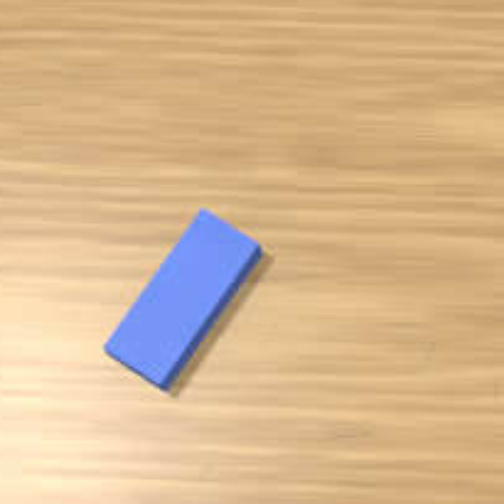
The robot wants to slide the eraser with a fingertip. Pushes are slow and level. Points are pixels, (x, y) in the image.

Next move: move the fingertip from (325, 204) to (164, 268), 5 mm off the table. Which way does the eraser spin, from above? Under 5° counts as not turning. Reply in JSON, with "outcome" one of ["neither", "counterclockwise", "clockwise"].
{"outcome": "counterclockwise"}
